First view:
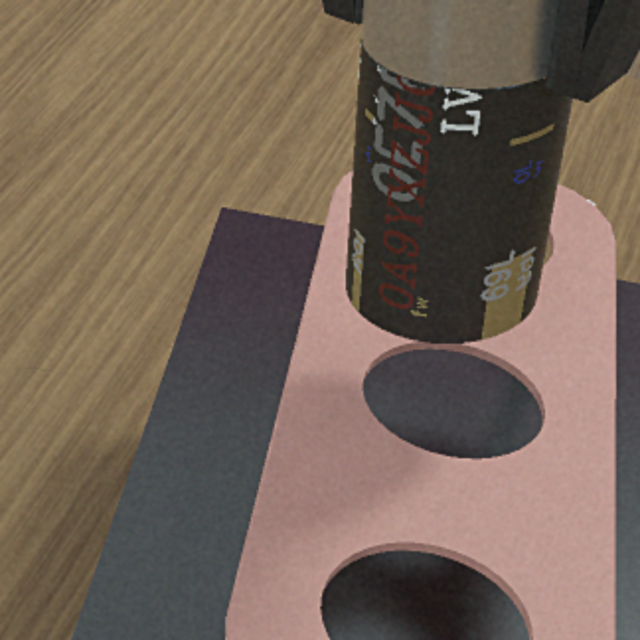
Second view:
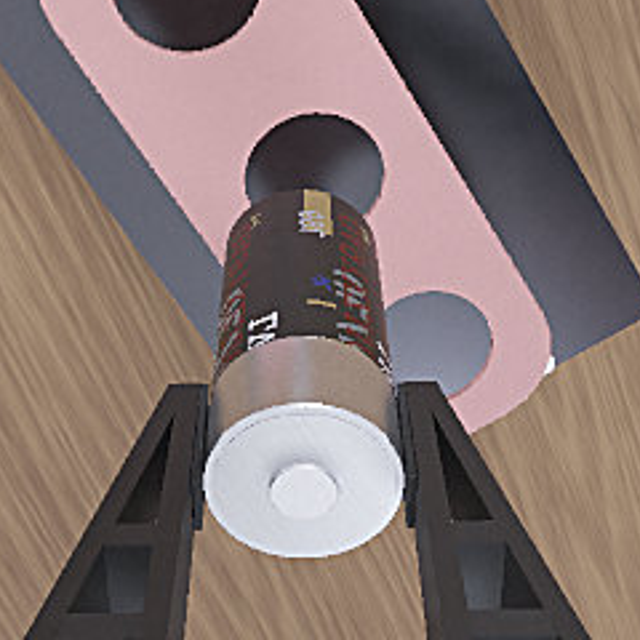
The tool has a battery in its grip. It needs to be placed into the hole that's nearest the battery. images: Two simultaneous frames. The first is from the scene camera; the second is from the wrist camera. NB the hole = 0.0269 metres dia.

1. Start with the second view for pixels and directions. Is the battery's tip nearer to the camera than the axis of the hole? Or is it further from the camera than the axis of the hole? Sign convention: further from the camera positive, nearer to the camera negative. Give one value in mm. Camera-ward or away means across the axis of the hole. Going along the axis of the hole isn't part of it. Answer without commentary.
4
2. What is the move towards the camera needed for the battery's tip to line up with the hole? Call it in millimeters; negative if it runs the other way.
4
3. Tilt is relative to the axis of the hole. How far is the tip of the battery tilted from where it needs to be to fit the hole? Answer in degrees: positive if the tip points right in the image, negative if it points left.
+6°
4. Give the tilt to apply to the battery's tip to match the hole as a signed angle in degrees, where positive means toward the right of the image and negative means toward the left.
-6°
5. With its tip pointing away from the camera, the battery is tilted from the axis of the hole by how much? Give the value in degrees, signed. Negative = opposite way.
-4
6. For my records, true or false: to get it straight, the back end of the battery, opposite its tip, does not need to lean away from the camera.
True
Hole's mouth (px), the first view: (453,397)
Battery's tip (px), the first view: (440,287)
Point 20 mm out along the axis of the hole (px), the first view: (486,286)
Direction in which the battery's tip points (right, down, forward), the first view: [0.07, 0.70, 0.71]
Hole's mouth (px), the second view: (315,178)
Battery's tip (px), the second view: (301,253)
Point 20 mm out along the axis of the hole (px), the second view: (327,230)
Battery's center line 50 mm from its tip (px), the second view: (303,485)
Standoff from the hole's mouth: 20 mm
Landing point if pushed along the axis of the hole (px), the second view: (291,200)
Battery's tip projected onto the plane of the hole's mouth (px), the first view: (411,395)
